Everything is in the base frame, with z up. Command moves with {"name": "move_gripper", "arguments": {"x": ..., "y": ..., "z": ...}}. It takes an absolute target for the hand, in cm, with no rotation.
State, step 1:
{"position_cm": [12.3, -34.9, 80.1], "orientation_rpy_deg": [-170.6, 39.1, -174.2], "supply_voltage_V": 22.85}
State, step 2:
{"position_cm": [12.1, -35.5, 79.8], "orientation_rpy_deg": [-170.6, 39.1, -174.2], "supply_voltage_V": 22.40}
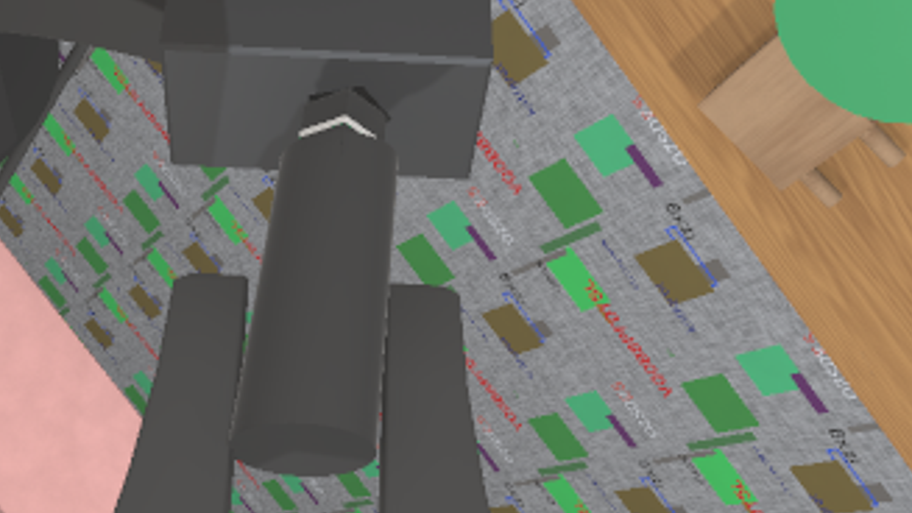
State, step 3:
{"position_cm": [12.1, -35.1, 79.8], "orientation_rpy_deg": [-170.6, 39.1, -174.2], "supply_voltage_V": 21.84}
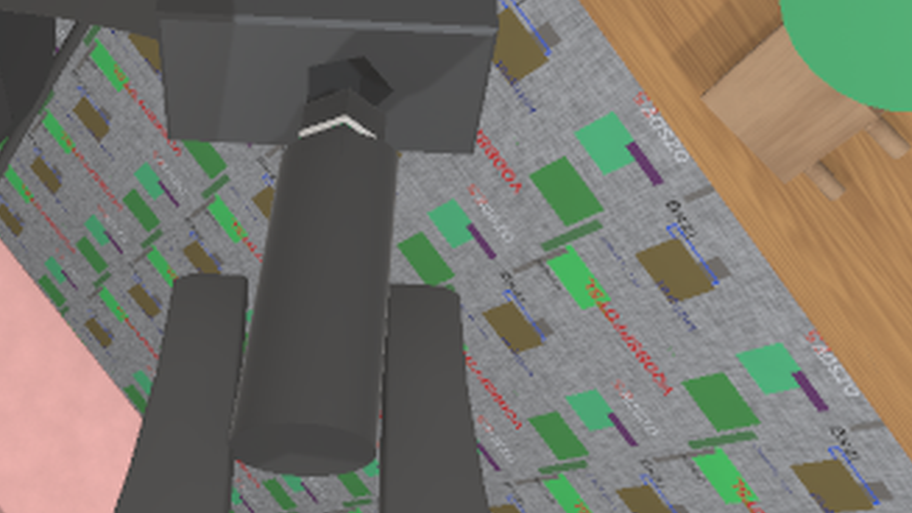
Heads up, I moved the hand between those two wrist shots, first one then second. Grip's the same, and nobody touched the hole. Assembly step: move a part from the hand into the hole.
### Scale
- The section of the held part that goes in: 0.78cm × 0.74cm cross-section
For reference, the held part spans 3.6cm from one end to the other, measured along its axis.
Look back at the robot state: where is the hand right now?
[12.1, -35.1, 79.8]
